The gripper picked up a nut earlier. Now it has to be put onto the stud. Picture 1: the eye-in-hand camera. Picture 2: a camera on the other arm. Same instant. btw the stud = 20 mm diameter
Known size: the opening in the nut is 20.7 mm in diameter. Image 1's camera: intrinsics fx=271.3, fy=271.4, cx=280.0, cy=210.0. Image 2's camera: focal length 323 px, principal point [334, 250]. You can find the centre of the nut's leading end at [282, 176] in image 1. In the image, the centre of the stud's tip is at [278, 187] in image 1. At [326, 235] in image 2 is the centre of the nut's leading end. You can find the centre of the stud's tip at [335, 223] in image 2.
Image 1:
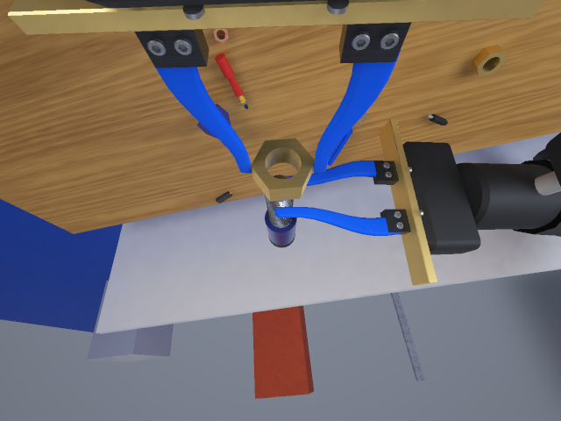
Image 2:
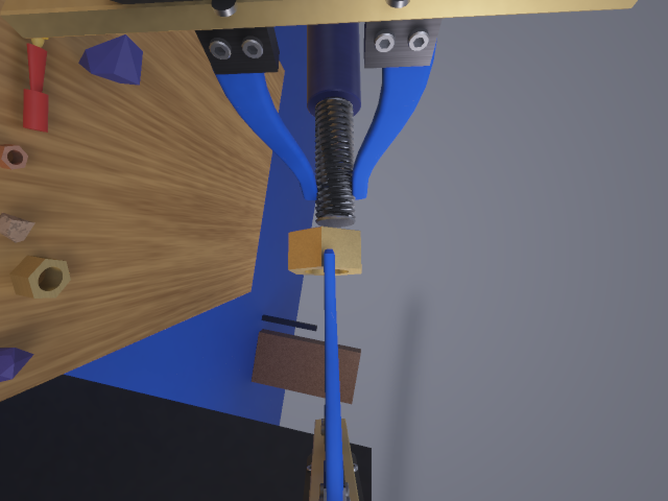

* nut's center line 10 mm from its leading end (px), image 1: [282, 169]
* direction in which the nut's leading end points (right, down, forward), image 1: [-0.01, 0.35, 0.94]
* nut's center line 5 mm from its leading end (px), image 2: [326, 246]
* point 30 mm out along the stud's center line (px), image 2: [336, 285]
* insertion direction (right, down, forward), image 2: [-0.01, -0.99, 0.16]
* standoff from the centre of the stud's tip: 6.7 mm
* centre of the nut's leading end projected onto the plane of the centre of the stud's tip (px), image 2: [326, 222]
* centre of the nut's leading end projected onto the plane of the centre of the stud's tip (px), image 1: [282, 181]
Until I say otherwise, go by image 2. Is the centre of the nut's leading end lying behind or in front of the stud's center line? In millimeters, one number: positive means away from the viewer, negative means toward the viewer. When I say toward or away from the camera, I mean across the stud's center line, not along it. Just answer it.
-2.5
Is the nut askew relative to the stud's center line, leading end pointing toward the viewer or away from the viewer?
away
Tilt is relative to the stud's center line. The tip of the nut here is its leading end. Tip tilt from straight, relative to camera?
2° away from the camera.
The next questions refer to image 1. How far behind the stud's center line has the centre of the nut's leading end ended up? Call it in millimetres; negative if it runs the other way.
4.2
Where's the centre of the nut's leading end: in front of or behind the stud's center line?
behind
